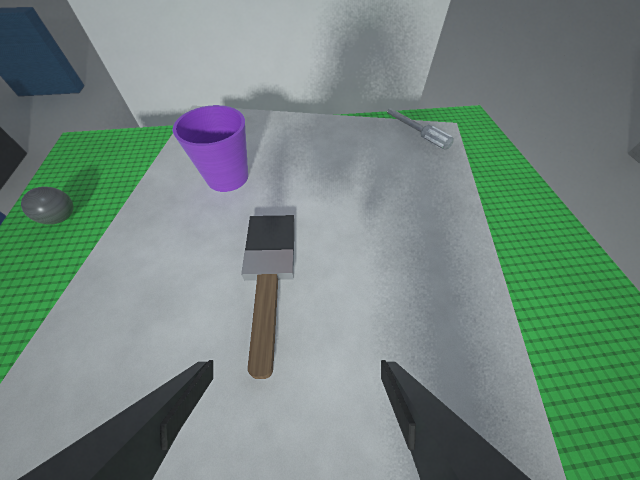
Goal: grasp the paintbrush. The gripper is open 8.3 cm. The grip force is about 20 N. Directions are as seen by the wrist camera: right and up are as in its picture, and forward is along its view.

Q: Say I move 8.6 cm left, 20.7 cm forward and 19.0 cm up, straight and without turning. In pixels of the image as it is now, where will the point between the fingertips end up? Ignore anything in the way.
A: (240, 138)

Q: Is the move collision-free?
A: No

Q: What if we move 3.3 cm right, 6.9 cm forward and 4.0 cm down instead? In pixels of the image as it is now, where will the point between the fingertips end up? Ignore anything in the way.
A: (348, 379)

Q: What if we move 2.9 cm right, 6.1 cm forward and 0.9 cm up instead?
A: (344, 317)

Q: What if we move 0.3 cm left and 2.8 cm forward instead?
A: (296, 347)

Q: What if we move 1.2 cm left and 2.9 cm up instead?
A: (273, 309)
